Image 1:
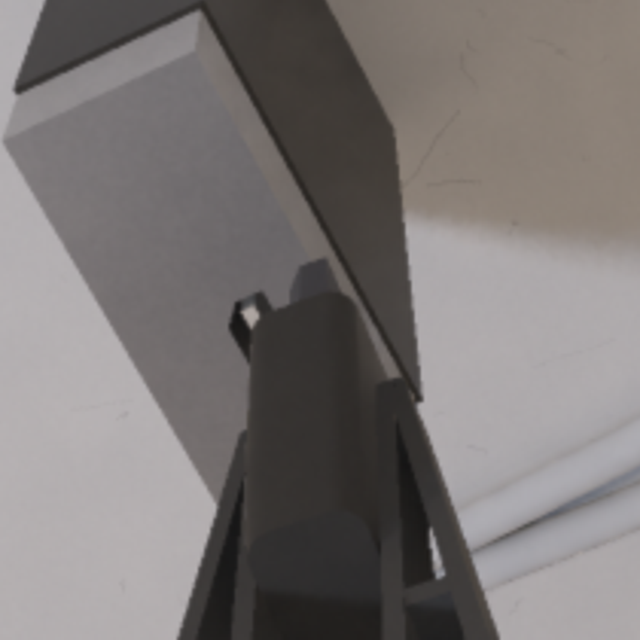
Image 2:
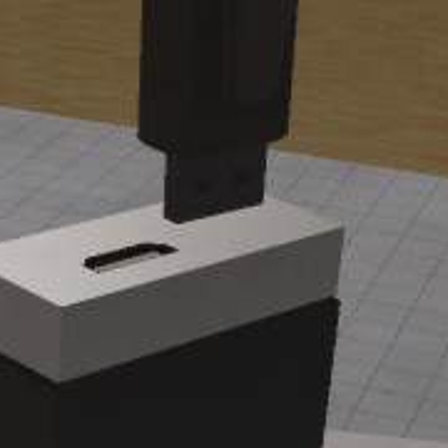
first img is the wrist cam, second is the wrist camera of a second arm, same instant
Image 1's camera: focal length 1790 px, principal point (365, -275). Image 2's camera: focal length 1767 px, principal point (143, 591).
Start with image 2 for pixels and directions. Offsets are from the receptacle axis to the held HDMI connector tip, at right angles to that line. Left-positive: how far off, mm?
-10 mm
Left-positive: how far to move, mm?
10 mm
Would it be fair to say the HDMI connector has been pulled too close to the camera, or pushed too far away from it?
pulled
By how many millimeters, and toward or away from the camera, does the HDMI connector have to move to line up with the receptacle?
3 mm away from the camera.
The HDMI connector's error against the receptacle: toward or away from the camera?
Toward
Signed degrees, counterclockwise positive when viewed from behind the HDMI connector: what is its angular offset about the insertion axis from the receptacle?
-5
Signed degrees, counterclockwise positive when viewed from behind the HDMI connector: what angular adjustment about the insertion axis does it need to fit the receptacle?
+5
